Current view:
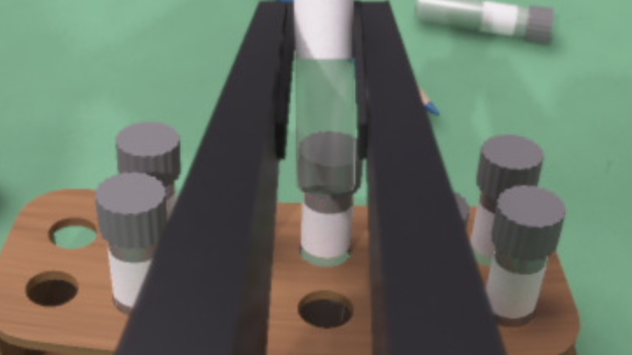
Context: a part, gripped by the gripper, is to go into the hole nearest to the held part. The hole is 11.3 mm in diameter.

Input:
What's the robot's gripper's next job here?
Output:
Tilt the part's back end 4 deg to the right and 27 deg toward the viewer, pivoting on its tip. Move the part 1.4 mm to the right. Then push it straight in.

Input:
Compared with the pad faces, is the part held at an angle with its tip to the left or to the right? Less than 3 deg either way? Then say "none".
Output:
none

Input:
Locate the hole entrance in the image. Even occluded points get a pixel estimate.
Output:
(325, 308)

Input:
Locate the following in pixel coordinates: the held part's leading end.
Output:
(325, 189)

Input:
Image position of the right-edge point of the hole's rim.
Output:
(353, 310)

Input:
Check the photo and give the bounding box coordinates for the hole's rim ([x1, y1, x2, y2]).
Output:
[297, 290, 353, 328]

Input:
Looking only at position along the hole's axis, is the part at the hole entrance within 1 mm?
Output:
No

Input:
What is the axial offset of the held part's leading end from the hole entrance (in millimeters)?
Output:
30.9 mm

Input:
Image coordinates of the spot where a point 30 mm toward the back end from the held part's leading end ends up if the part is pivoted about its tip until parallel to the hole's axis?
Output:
(335, 42)

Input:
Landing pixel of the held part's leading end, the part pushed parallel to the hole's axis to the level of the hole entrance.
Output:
(318, 309)
